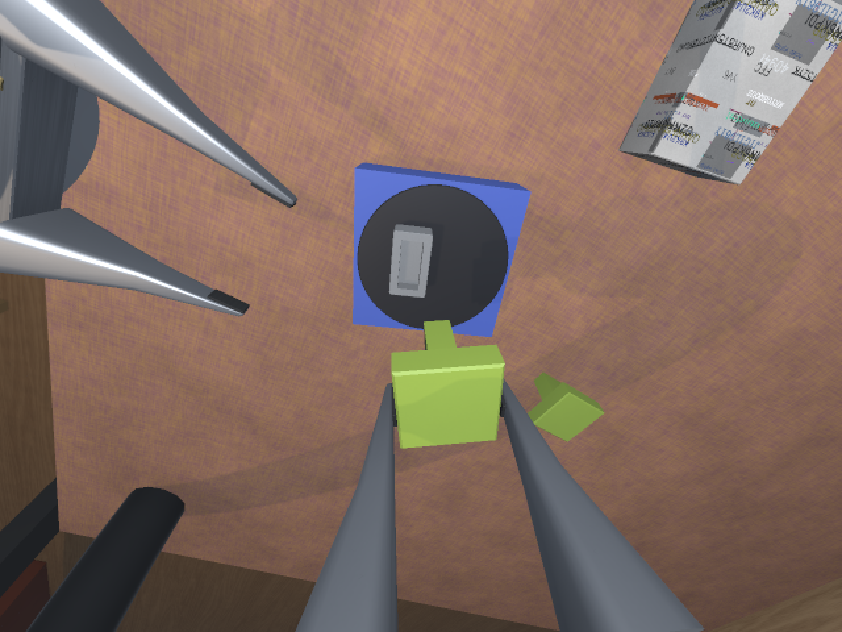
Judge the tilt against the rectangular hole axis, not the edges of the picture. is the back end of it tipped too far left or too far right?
right

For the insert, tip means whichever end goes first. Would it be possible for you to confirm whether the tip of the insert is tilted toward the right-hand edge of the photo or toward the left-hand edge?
It is tilted toward the left-hand edge.

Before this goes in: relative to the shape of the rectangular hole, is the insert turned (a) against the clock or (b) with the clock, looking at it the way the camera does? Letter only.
a

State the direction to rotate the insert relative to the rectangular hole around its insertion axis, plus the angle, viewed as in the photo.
clockwise, 9°

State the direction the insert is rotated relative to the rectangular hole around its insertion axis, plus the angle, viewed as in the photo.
counterclockwise, 9°

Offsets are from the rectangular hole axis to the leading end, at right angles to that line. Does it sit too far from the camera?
Yes.

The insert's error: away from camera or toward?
Away from the camera.

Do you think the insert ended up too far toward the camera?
No

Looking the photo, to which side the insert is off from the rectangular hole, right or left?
Right

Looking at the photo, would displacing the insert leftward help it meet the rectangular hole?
Yes
